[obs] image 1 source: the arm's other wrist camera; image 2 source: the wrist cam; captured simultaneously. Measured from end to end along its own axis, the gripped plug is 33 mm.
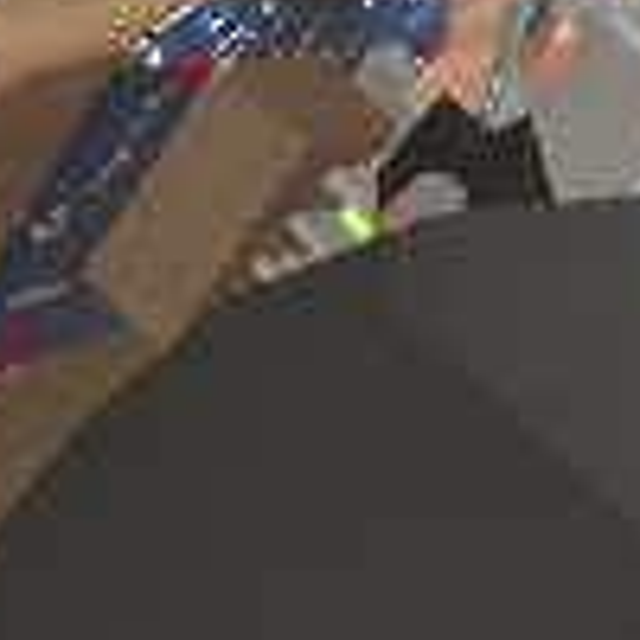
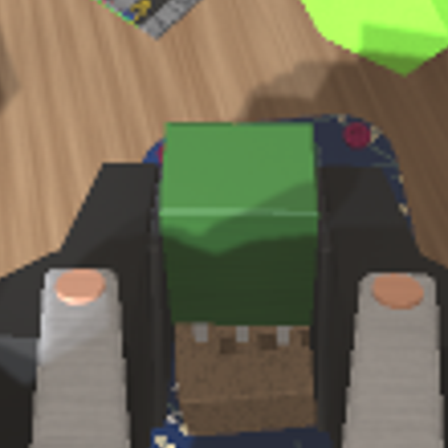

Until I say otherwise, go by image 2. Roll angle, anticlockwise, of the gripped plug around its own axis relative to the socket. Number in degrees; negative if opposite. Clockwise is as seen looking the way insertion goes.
-5
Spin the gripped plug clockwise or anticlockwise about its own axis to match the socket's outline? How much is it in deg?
Anticlockwise, 5°
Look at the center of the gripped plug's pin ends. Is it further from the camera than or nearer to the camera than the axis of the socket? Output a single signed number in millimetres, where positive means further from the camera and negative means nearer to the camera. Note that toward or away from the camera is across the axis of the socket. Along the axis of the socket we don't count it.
0.6
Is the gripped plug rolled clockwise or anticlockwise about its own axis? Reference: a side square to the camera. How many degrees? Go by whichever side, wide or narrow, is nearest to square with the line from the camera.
Clockwise, 1°
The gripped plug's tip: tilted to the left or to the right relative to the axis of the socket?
Left
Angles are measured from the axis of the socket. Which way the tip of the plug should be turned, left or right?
It should be turned to the right.
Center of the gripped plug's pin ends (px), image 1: x=308, y=215
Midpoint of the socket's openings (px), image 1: x=283, y=237
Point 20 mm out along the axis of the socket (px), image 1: x=455, y=395
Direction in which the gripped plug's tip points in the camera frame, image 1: [-0.69, -0.70, 0.16]
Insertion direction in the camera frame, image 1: [-0.73, -0.66, 0.19]
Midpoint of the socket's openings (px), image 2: x=265, y=320
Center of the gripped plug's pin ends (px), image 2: x=242, y=316
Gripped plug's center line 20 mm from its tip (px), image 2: x=240, y=231
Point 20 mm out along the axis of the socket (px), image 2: x=256, y=235
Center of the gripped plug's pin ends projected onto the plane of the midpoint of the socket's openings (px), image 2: x=242, y=318
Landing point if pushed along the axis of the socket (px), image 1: x=304, y=211
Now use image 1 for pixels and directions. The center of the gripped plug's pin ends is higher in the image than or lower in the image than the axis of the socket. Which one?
Higher
